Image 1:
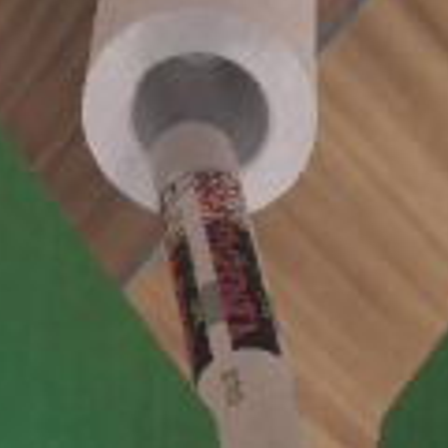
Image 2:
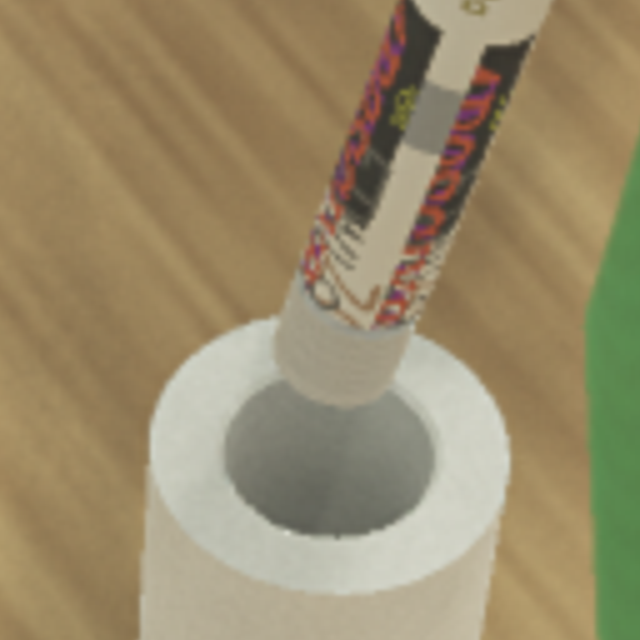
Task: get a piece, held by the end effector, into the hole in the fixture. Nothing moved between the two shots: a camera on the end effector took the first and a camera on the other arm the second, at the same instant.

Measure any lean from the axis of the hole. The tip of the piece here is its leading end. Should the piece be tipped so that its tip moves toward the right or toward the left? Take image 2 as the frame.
Its tip should move toward the right.

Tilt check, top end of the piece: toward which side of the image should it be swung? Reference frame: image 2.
Left

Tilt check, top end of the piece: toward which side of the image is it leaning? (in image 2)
Right

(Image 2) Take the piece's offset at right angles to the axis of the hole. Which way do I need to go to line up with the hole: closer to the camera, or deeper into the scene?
Closer to the camera.

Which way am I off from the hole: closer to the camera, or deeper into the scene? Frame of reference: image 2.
Deeper into the scene.
